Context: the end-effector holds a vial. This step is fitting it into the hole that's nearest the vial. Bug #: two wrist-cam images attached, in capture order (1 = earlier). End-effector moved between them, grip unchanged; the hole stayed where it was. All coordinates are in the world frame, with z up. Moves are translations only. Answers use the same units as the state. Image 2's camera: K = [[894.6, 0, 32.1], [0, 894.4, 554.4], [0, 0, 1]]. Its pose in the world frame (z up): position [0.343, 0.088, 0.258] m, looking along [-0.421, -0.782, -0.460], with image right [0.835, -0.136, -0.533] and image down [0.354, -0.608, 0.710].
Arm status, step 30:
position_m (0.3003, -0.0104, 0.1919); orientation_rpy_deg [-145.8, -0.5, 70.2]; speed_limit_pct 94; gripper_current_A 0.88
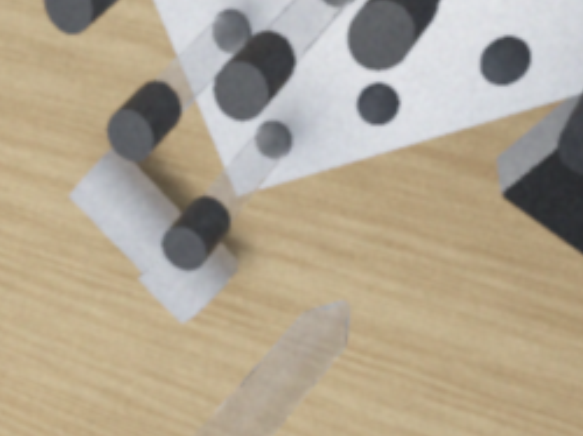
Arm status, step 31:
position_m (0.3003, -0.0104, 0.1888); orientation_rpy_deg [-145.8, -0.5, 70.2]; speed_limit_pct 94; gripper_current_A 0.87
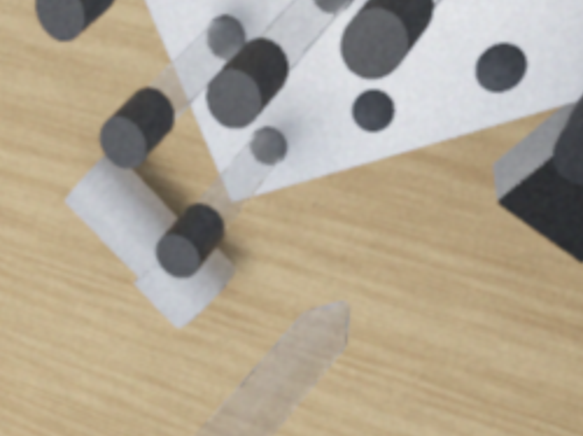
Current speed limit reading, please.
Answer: 94%

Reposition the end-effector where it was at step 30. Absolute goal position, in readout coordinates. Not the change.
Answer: (0.3003, -0.0104, 0.1919)
